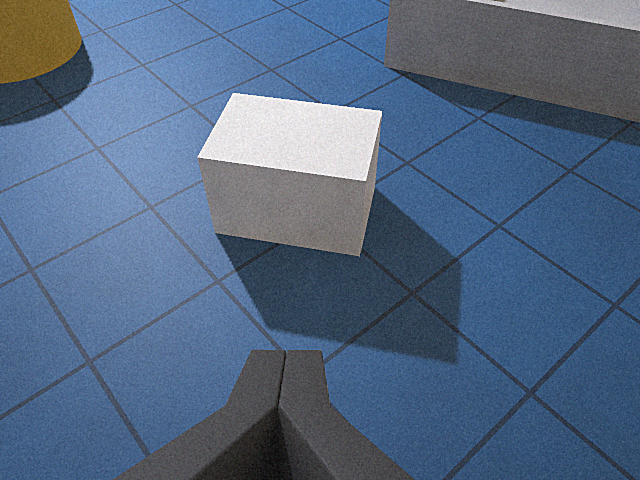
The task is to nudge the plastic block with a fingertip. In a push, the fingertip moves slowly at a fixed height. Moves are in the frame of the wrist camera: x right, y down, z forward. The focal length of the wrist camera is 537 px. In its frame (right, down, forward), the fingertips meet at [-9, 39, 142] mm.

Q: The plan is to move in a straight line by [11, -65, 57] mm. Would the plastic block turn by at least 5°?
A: Yes.

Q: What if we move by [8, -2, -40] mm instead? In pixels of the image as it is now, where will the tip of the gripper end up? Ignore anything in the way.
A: [318, 437]

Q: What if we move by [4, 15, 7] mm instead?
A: [301, 438]

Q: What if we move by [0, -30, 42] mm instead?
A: [294, 268]
